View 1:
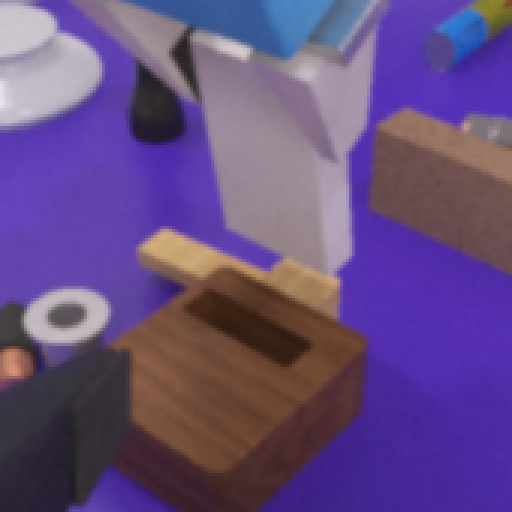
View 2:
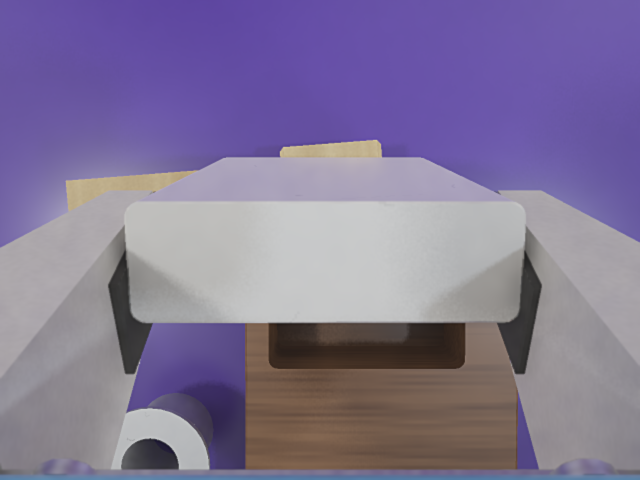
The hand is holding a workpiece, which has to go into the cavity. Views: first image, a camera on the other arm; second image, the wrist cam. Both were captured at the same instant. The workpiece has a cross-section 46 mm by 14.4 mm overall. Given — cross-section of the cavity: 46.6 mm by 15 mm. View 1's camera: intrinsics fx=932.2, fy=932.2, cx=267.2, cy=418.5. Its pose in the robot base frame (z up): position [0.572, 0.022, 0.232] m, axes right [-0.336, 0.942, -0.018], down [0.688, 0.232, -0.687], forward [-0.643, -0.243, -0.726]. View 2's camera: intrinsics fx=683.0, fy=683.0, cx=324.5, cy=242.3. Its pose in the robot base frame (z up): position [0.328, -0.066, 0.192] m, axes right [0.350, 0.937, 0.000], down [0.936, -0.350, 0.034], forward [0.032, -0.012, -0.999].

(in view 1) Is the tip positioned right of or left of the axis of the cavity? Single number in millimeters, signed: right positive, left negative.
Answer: 14.7

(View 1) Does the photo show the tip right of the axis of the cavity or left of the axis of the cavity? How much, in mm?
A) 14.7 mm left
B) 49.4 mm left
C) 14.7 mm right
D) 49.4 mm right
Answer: C

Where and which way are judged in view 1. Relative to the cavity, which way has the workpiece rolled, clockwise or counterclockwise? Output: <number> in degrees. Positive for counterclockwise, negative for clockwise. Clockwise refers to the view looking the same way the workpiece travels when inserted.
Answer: 0.0

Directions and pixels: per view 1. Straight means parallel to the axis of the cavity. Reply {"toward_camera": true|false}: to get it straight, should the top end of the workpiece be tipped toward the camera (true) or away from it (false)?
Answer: {"toward_camera": false}

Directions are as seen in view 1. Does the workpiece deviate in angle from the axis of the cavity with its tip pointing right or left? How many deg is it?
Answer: right, 5.7 degrees

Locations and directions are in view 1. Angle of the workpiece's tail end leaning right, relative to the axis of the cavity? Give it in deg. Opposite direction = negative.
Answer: -5.7

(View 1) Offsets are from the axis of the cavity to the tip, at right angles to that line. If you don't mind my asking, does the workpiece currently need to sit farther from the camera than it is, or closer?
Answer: closer
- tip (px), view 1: (288, 239)
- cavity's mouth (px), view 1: (246, 326)
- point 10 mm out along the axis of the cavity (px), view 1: (245, 302)
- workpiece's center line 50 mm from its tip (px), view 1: (271, 116)
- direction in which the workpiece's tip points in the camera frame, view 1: [0.11, 0.59, 0.80]
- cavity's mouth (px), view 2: (366, 337)
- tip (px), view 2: (323, 190)
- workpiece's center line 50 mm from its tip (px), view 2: (324, 229)
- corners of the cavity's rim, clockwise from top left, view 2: (268, 305), (465, 305), (465, 368), (268, 368)
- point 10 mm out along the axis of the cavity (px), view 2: (369, 345)
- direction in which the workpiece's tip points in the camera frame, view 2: [-0.01, -0.19, 0.98]
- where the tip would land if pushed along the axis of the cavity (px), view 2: (323, 192)
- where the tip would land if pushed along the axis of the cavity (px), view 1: (288, 264)
